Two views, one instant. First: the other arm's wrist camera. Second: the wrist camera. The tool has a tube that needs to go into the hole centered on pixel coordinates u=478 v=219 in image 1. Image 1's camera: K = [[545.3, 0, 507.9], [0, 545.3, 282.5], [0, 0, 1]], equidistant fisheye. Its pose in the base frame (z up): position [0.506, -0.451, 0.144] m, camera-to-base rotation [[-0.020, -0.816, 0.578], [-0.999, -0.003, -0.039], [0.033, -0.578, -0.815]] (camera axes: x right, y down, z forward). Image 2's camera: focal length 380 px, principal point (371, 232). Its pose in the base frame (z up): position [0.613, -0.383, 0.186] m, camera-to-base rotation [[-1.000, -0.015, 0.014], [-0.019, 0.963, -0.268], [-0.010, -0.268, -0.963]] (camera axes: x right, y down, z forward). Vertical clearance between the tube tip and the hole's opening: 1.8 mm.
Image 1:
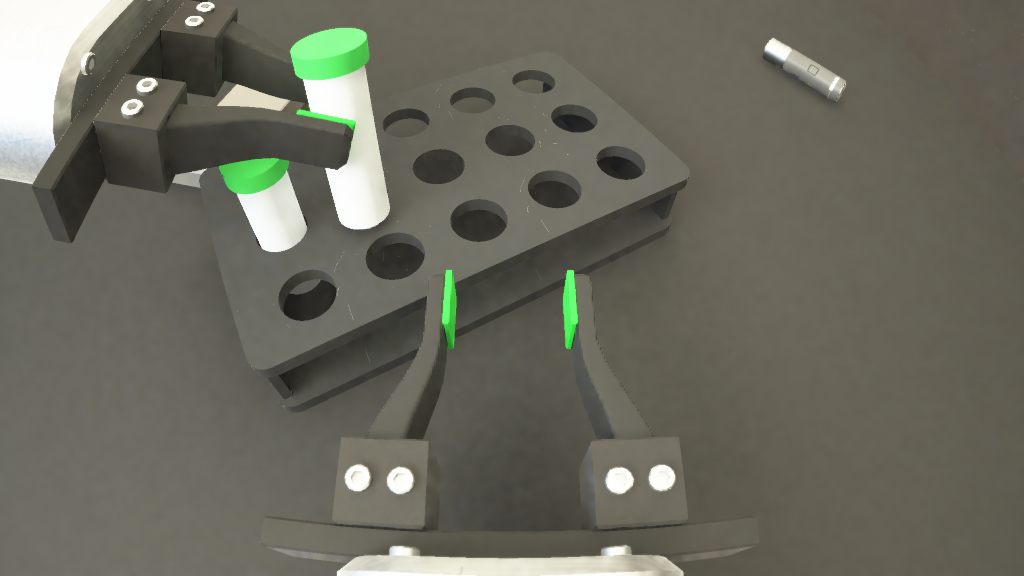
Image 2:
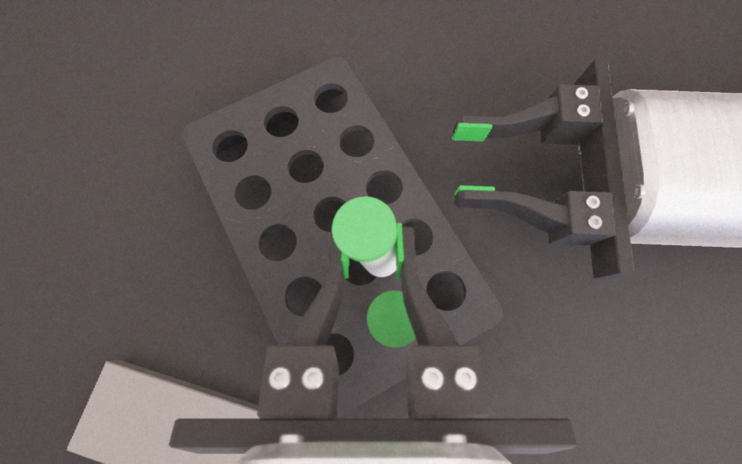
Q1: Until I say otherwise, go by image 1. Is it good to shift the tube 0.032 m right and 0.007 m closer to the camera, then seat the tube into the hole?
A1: No. Swing the tube's tail end 7° closer to the camera, pivoting on its tip. Then make that move, and guide it straight in.
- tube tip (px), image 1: (364, 213)
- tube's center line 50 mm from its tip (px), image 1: (330, 55)
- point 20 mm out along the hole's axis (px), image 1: (478, 168)
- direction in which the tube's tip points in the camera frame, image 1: [0.00, 0.66, 0.75]
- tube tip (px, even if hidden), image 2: (381, 259)
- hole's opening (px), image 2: (384, 187)
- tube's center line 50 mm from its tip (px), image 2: (365, 230)
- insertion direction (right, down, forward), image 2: [0.01, 0.27, 0.96]
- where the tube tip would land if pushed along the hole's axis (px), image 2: (381, 259)
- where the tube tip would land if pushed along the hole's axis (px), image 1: (365, 218)
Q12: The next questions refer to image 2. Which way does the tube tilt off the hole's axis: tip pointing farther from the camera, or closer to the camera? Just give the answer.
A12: farther
